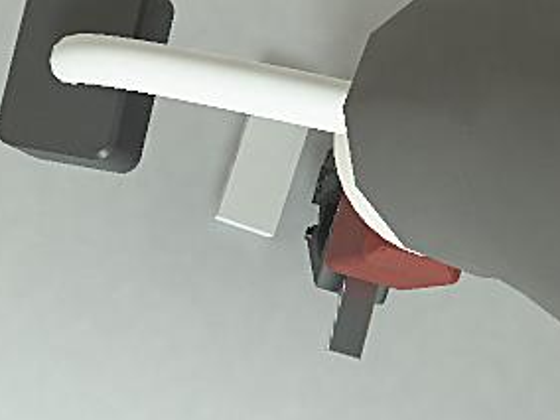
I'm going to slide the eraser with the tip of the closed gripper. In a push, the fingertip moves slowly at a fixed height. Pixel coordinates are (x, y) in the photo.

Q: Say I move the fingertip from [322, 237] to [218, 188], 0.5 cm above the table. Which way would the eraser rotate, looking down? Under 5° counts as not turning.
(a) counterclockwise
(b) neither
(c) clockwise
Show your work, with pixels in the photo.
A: In the photo, it goes mostly left.
The center of mass is at [266, 157].
The push's line passes below the center of mass.
Pushing left, below the center of mass, turns it clockwise.
Answer: c
